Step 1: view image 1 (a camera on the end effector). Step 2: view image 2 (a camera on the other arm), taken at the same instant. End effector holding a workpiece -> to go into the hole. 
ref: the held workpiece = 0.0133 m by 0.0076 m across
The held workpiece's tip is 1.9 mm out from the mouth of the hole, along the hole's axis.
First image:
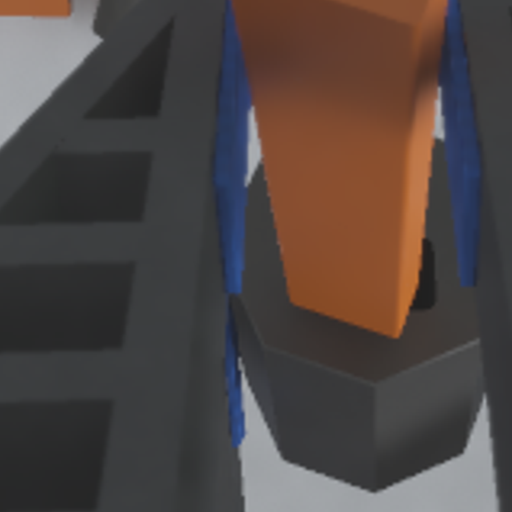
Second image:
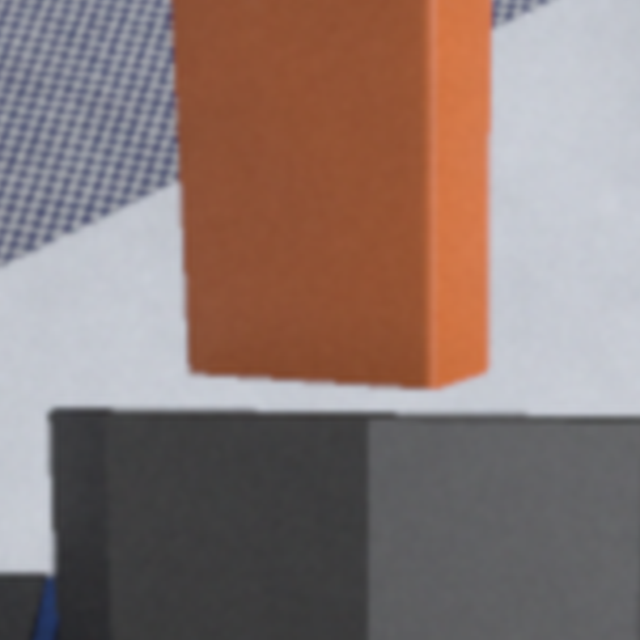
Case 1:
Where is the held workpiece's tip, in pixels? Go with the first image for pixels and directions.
[354, 290]
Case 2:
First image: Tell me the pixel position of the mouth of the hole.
[370, 274]
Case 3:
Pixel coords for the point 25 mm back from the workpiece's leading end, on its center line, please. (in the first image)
[351, 223]
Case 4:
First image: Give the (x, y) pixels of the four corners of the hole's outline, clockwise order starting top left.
[305, 240], [433, 236], [437, 309], [306, 313]
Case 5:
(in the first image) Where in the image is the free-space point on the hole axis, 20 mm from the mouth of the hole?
[370, 195]
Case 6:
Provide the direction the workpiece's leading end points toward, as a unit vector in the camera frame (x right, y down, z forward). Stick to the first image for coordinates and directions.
[-0.03, 0.29, 0.96]
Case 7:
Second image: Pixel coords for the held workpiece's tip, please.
[339, 373]
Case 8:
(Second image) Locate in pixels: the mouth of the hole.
[381, 412]
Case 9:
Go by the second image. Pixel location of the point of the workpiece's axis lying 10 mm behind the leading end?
[335, 157]
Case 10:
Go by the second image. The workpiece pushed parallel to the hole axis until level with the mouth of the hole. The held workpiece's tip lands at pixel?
[339, 411]
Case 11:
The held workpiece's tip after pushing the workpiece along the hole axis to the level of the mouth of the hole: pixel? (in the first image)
[354, 297]
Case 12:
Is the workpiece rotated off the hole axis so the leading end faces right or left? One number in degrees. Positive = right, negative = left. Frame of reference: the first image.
0
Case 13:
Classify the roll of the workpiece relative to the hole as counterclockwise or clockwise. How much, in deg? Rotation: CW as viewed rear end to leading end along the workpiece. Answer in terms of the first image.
Clockwise, 21 degrees
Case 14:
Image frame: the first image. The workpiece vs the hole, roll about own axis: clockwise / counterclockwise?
Clockwise
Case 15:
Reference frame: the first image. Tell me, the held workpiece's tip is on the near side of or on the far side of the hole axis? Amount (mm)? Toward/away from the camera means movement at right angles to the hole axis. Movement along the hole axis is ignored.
Near side, 2.8 mm
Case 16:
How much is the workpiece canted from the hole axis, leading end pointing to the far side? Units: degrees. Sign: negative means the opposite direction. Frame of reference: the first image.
9
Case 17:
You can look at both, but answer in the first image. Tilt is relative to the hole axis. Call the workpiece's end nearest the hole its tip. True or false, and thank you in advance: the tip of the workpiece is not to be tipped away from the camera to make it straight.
True
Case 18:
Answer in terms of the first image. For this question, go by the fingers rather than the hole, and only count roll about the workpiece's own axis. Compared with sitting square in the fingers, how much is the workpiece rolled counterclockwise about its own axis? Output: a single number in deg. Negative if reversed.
-21
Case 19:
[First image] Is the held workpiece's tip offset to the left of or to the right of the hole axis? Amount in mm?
Left, 1.9 mm
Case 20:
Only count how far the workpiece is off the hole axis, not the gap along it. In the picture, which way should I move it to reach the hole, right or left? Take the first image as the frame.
right
